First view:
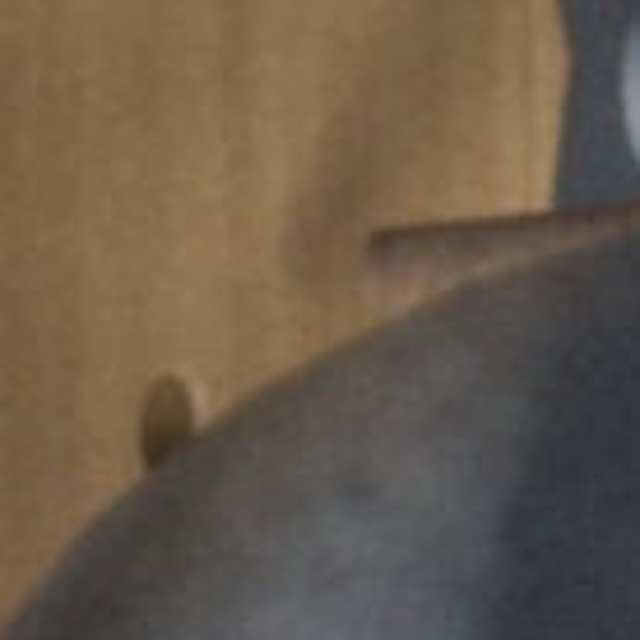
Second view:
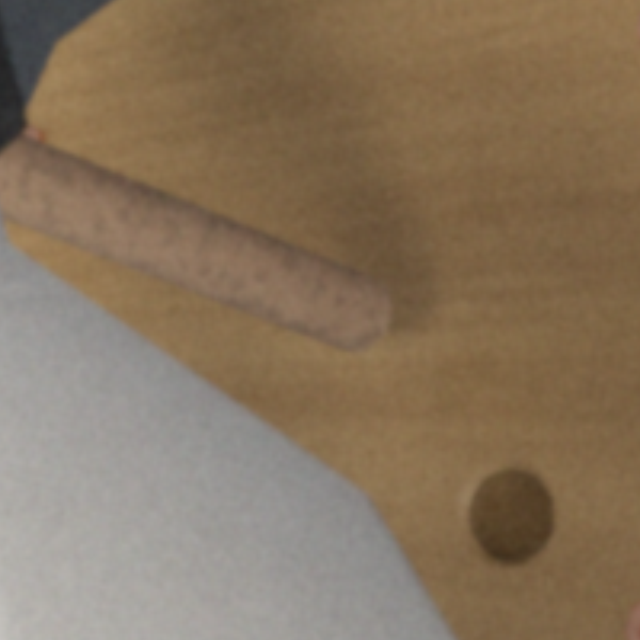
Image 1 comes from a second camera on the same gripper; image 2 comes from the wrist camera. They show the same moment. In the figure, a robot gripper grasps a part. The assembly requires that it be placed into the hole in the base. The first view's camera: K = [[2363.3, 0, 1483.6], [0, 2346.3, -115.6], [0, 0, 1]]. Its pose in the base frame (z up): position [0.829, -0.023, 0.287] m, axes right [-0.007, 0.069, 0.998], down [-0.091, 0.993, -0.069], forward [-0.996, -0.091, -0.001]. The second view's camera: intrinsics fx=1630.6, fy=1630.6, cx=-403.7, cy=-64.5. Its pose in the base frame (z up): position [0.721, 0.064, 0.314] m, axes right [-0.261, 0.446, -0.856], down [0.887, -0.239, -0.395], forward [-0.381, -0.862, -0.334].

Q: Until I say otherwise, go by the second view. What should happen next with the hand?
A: Tilt the part's tail end 2° up in the image, pivoting on its tip. Shift the part 8.3 mm down in the image and 10.6 mm closer to the camera. Then slide it straight in.
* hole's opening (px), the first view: [174, 427]
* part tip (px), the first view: [384, 273]
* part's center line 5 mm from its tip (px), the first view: [467, 264]
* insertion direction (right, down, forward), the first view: [-1.00, 0.07, 0.00]
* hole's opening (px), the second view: [505, 512]
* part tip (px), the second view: [358, 313]
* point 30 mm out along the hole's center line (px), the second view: [161, 370]
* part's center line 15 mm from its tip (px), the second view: [194, 248]
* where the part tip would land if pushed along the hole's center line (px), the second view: [419, 341]
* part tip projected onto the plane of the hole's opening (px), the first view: [279, 280]
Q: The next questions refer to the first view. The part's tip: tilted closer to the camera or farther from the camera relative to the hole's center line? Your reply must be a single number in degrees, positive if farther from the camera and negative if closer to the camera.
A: 2
